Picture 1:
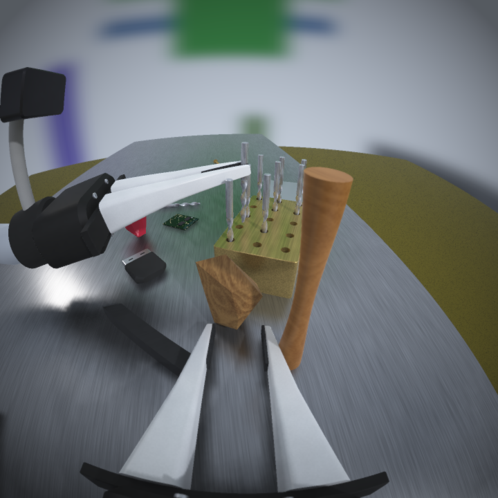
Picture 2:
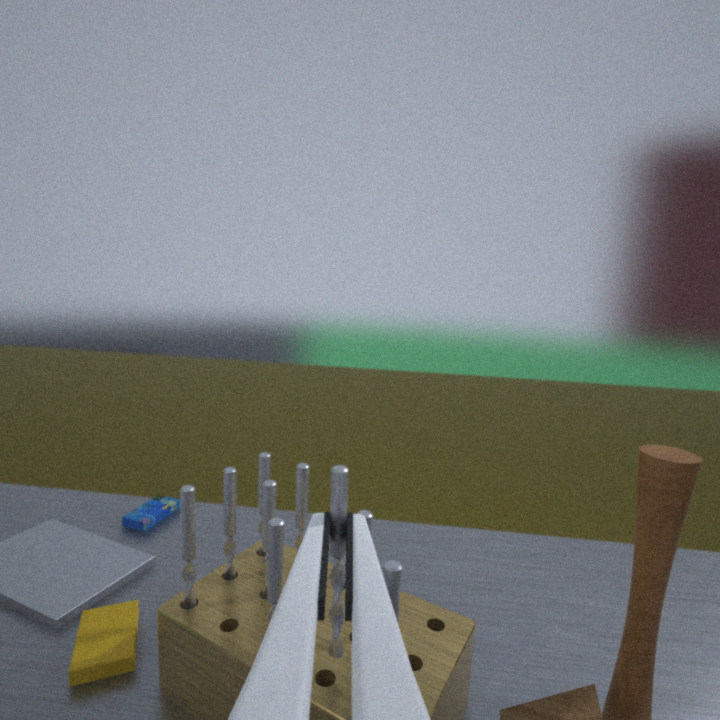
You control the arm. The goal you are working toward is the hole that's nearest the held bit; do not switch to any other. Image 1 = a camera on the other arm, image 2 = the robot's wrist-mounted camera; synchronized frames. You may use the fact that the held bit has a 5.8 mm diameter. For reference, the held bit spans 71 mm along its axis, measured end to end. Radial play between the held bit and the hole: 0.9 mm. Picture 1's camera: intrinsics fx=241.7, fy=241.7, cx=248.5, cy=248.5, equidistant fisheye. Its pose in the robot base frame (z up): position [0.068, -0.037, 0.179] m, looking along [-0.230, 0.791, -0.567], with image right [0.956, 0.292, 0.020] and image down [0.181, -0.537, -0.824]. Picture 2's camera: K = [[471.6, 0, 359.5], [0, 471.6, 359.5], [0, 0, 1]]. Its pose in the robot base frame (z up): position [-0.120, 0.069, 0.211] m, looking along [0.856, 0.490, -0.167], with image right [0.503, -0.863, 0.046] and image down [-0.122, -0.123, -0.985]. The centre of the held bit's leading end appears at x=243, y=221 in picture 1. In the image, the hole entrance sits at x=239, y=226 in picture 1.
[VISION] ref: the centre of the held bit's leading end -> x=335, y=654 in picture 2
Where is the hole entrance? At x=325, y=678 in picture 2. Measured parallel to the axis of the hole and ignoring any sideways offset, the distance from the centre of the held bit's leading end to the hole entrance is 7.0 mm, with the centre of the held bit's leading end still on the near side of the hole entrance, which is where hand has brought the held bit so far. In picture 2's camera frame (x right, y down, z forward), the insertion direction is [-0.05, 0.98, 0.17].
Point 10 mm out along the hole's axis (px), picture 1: x=239, y=217
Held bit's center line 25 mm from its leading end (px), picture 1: x=243, y=195
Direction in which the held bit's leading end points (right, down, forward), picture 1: [-0.03, 0.83, 0.55]
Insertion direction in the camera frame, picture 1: [-0.02, 0.82, 0.57]
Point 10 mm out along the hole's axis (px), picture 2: x=326, y=653
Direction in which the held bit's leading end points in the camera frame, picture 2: [-0.03, 0.99, 0.15]
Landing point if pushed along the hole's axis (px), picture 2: x=334, y=671
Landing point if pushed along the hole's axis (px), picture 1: x=243, y=228
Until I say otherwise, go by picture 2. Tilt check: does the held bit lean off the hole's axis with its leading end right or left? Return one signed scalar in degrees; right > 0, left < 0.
0.9
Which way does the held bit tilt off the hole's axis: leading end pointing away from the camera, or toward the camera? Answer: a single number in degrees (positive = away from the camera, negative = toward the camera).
-0.9
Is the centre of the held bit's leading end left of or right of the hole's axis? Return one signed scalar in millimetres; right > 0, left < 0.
3
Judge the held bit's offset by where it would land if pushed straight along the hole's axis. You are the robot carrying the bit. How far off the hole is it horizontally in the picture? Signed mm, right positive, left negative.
+3 mm
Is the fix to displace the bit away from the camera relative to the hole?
No
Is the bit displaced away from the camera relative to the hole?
Yes
